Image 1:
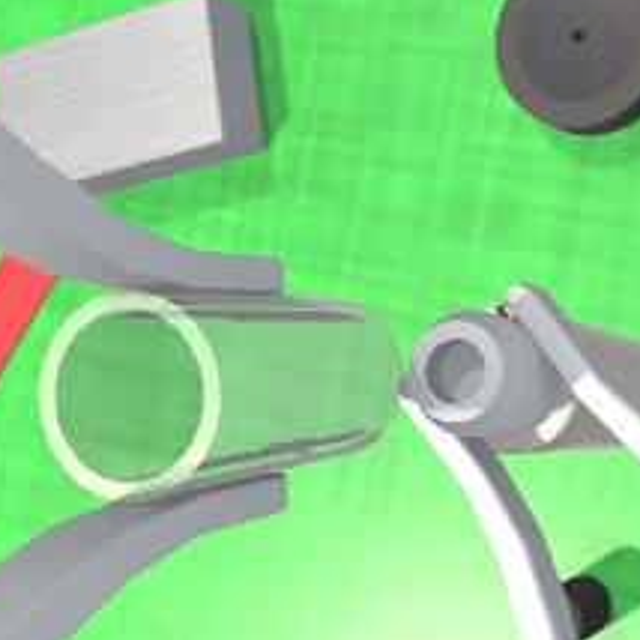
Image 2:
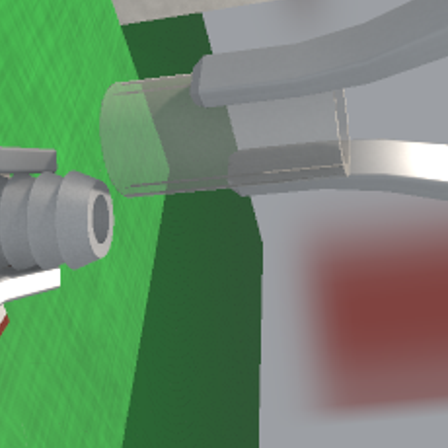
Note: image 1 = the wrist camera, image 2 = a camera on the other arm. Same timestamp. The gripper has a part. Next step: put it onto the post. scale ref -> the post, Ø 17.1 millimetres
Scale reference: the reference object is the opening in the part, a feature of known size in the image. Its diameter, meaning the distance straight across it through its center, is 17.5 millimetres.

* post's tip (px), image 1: (455, 371)
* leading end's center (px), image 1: (333, 376)
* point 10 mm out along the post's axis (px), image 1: (422, 366)
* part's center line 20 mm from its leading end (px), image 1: (247, 384)
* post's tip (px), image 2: (101, 219)
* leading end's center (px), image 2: (122, 140)
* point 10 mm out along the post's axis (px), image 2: (157, 217)
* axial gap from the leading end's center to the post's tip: 1.2 mm
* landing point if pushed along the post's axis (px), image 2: (116, 140)
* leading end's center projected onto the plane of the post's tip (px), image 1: (337, 377)

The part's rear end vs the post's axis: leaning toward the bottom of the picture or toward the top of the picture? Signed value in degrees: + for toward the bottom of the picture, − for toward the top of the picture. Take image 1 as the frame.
6

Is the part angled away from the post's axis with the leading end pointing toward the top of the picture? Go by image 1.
yes

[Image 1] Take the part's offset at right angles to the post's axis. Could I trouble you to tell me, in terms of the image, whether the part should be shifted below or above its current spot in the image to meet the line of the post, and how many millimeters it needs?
Above, 2.6 mm

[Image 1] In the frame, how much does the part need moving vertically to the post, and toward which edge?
2.6 mm, toward the top edge

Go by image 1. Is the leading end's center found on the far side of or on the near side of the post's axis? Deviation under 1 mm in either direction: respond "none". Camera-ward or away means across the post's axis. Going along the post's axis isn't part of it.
far side

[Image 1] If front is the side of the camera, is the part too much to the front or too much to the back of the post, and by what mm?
Too much to the back, 16.9 mm.

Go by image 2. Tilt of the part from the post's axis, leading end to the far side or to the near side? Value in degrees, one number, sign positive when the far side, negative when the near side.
4

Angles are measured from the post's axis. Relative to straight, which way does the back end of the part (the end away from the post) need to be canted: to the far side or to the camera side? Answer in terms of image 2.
Far side

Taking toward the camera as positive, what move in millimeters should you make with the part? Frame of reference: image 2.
9.9 mm

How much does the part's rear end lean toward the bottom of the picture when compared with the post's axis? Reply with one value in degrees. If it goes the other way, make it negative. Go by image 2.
-4

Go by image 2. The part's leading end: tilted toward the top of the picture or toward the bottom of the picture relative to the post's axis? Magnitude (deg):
4° down
